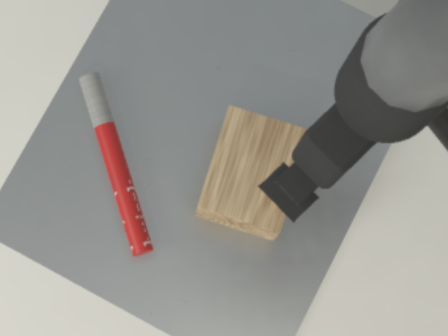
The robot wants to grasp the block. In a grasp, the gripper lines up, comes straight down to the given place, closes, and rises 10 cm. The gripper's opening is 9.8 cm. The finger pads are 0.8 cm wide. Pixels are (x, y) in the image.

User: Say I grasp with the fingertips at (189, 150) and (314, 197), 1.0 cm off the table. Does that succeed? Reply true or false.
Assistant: true
